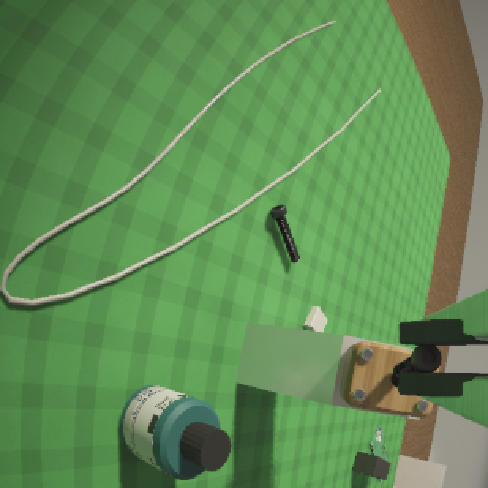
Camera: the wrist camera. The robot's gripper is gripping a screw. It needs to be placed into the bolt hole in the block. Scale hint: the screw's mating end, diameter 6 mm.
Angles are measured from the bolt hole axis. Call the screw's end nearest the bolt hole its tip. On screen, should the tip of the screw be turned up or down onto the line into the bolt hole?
up

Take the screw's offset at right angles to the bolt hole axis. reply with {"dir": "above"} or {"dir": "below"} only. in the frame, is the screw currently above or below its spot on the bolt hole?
{"dir": "above"}

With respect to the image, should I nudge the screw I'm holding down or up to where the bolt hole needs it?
down

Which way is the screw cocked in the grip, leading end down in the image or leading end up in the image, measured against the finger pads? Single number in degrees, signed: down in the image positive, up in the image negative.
8

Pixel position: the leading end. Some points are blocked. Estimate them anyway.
(400, 370)

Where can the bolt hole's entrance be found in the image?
(399, 379)

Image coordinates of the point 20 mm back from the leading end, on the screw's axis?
(414, 364)

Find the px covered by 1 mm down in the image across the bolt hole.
2.4

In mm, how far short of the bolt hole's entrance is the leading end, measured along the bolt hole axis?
Hard to tell when looking along the axis: roughly 0 to 11 mm. A side view would help.

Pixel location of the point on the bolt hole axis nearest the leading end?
(400, 379)

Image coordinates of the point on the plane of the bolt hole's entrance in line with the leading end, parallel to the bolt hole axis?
(398, 370)
